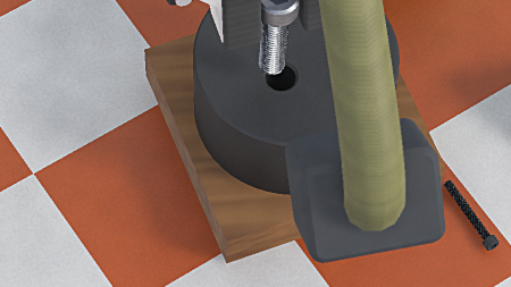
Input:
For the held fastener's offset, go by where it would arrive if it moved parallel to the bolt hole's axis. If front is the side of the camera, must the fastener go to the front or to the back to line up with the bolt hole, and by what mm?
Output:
To the back, 0.7 mm.

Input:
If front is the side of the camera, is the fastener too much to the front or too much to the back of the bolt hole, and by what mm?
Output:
Too much to the front, 0.7 mm.

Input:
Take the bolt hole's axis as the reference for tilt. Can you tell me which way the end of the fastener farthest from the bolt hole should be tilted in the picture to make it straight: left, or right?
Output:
Left

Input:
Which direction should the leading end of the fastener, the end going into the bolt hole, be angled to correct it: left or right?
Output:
right

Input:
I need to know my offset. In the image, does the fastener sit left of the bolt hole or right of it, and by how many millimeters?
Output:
Left of it, 2.8 mm
